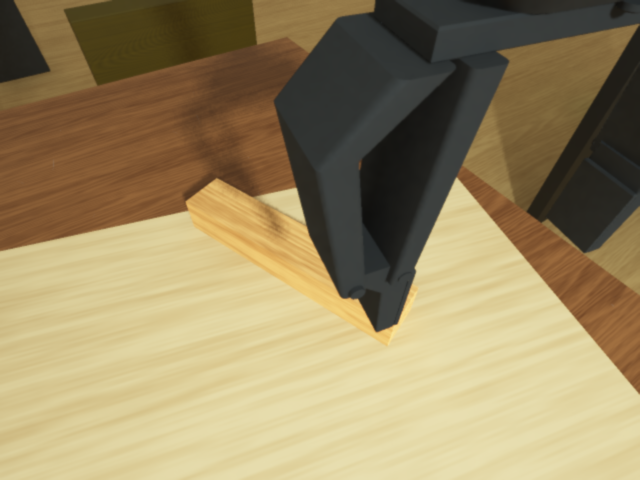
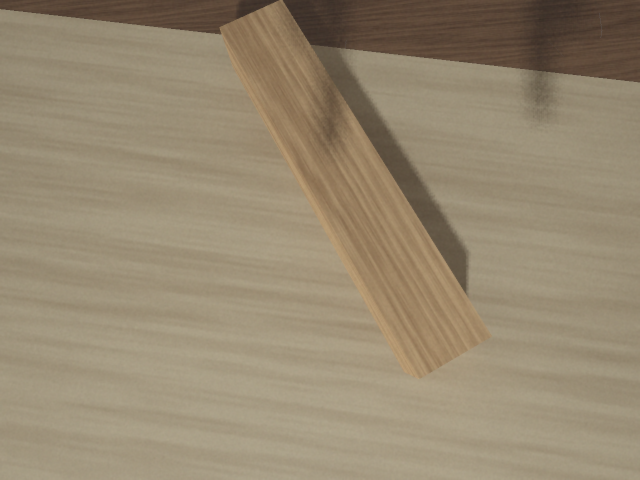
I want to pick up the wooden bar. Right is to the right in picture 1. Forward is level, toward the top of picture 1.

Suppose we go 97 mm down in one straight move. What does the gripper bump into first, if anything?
Nothing
